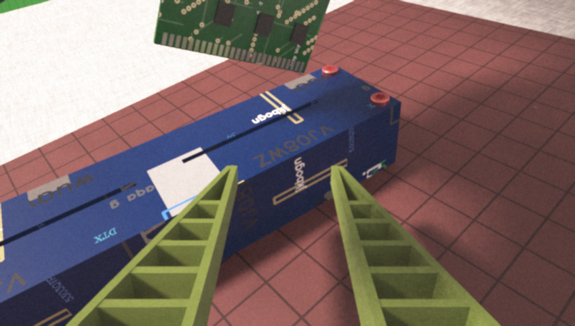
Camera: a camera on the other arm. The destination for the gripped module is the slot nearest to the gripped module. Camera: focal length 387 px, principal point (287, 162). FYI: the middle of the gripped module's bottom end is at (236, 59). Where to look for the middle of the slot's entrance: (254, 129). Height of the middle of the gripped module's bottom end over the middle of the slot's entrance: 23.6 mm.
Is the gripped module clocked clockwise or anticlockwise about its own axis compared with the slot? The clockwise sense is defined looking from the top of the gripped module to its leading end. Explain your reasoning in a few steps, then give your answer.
Across its leading end, its midline runs from (155, 43) to (301, 72)
Matched to the slot, that would run from (158, 46) to (297, 69)
So it's rolled about 5° clockwise
Answer: Clockwise
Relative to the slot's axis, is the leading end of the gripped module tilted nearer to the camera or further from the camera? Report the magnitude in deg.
10° nearer
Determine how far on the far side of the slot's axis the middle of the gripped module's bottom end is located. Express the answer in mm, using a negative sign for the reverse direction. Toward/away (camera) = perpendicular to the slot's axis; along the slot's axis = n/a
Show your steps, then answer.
Leading end at (236, 59), slot at (254, 129)
Gap along the axis ≈ 23.6 mm
Pushed straight in, it lands at (248, 117)
Its miss has a component of 12.3 px further from the camera
Scale that way ≈ 1.55 px/mm
Offset = 12.3 / 1.55 = 7.9 mm
Answer: +7.9
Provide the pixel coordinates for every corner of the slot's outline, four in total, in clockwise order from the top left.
(181, 160), (315, 99), (318, 102), (183, 163)
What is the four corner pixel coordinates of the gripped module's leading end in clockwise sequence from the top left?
(155, 42), (300, 71), (302, 73), (156, 44)
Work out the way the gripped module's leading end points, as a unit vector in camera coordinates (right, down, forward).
[-0.32, 0.84, 0.43]
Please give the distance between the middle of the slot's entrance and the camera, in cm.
14.0 cm
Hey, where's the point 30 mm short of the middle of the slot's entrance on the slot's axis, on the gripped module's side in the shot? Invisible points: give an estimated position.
(238, 50)
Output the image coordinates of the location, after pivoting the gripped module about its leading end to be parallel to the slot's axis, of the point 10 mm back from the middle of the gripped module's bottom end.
(231, 30)
